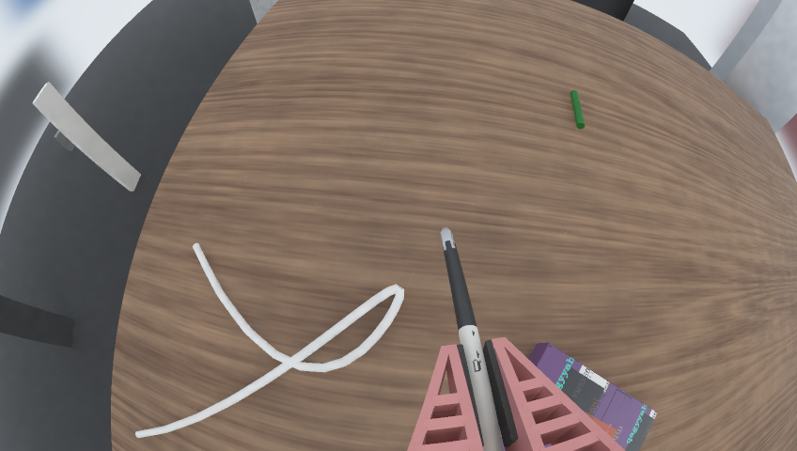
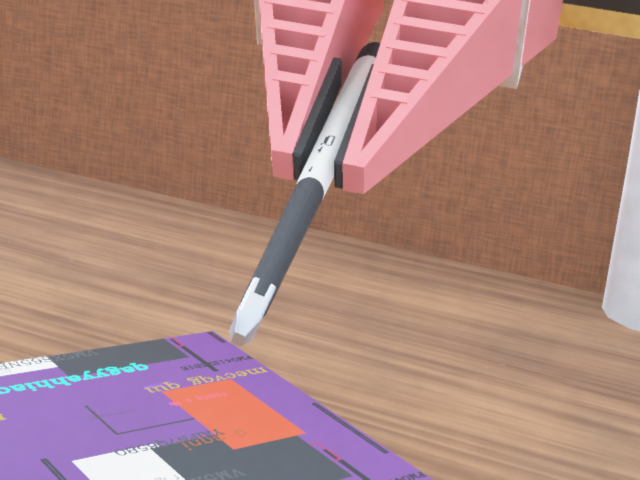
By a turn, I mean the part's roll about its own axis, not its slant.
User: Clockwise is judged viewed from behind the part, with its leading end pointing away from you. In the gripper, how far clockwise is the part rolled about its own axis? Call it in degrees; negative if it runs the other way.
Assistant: -17
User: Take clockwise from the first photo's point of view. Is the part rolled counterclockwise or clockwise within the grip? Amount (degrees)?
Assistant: 17° counterclockwise
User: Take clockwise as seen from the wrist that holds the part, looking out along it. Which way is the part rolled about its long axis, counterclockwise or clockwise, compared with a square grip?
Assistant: counterclockwise
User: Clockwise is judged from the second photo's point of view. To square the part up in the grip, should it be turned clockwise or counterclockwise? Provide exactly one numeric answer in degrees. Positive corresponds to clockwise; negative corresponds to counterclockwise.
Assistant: -17
